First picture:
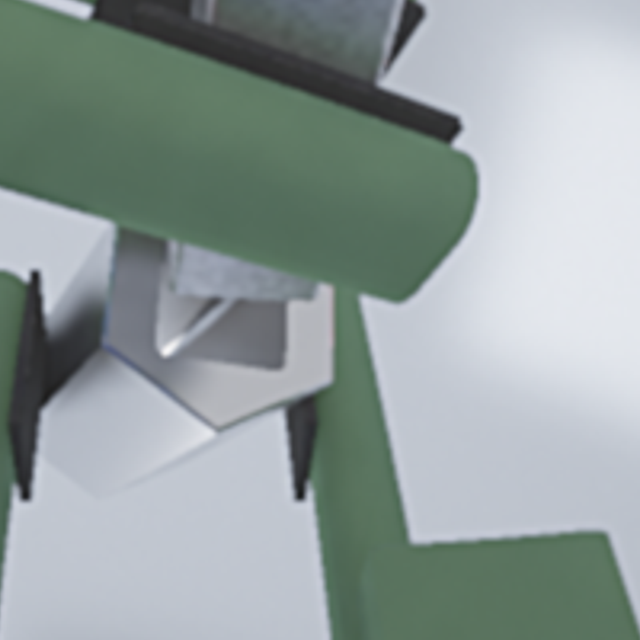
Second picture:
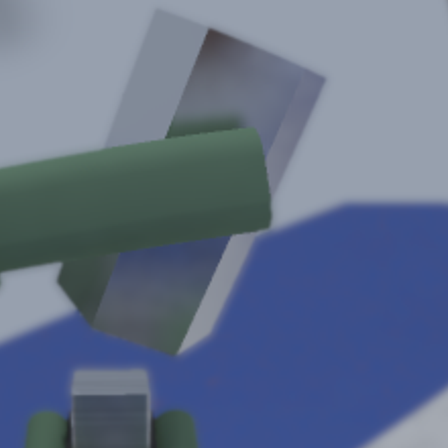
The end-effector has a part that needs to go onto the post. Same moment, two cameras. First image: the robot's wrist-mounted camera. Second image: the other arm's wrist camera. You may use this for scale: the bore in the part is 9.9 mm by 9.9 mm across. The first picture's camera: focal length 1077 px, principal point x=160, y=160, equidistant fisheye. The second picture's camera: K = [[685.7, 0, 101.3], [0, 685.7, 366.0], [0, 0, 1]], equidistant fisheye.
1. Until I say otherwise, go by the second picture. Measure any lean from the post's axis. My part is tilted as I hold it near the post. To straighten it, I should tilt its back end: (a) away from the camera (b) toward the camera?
a

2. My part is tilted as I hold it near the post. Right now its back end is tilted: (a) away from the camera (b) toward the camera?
b

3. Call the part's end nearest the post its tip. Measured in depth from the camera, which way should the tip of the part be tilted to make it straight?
Toward the camera

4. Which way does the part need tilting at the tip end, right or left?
Right

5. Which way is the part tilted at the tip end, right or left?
Left

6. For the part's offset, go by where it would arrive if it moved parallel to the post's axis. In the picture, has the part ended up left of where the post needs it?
No

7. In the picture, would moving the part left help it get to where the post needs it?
Yes
